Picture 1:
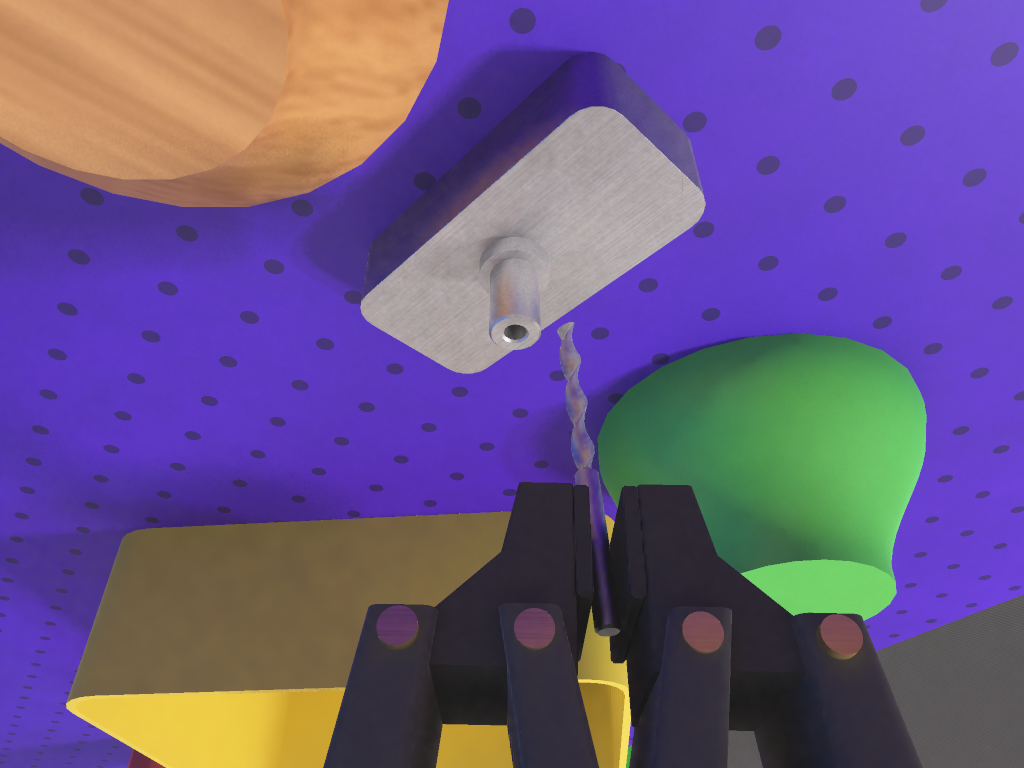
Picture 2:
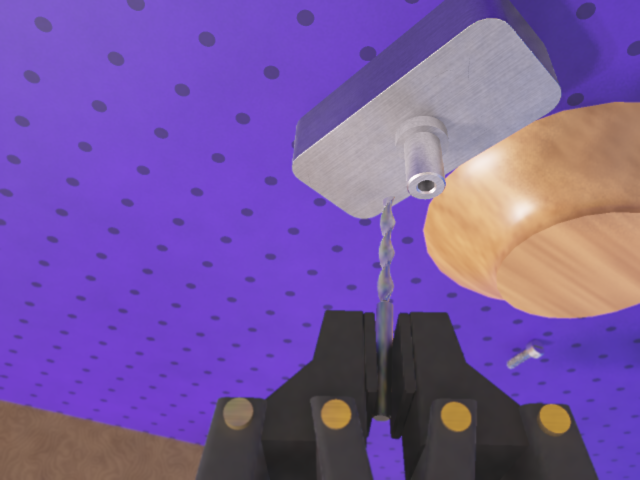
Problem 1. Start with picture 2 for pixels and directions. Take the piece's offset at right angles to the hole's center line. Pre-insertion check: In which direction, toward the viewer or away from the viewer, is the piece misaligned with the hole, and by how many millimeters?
Away from the viewer, 1.6 mm
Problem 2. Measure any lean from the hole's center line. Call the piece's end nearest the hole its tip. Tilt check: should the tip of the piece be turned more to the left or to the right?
left
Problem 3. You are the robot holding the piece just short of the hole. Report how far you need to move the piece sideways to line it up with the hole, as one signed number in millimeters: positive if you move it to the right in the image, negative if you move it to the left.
+9.0 mm
